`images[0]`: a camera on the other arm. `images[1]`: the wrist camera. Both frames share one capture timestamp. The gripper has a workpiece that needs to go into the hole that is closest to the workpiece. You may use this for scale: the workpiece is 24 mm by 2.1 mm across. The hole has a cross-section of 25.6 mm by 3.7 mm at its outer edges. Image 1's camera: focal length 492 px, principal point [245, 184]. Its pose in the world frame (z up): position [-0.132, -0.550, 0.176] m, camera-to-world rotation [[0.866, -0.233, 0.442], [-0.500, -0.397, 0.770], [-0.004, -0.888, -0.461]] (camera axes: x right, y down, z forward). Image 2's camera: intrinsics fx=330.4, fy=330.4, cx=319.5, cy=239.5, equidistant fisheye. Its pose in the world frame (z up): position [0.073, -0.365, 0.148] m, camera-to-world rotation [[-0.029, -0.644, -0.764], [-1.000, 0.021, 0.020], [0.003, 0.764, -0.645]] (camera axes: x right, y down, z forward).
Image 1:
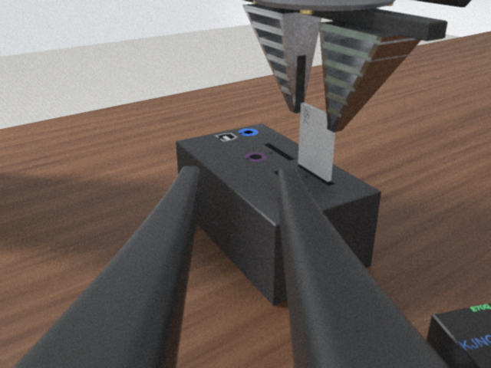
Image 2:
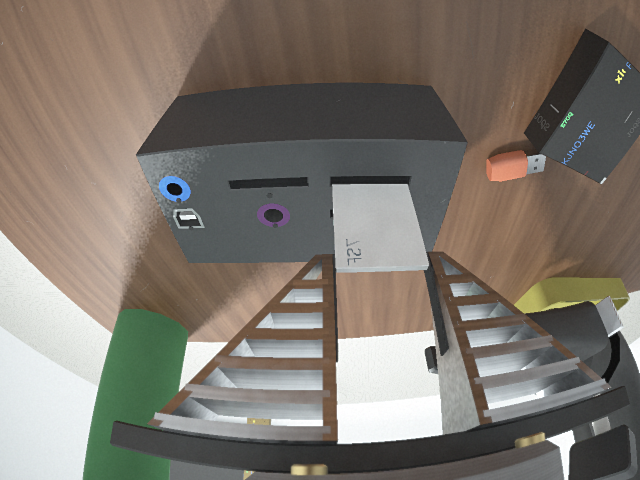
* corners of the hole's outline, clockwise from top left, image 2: [330, 177], [410, 176], [408, 185], [330, 186]
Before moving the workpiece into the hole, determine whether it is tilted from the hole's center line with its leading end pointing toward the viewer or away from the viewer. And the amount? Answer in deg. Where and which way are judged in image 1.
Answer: 0°
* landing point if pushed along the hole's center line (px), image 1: [313, 174]
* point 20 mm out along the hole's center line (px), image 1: [318, 136]
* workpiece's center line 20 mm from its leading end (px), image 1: [316, 133]
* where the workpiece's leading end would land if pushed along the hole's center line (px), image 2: [369, 183]
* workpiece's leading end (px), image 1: [313, 171]
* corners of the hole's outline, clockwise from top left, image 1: [297, 165], [303, 163], [335, 183], [328, 185]
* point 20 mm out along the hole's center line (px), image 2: [378, 227]
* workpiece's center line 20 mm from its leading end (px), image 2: [377, 233]
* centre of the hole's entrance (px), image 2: [370, 181]
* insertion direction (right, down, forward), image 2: [0.00, -0.76, 0.64]
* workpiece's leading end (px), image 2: [370, 186]
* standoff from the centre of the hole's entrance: 1.4 mm
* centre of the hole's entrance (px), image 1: [315, 174]
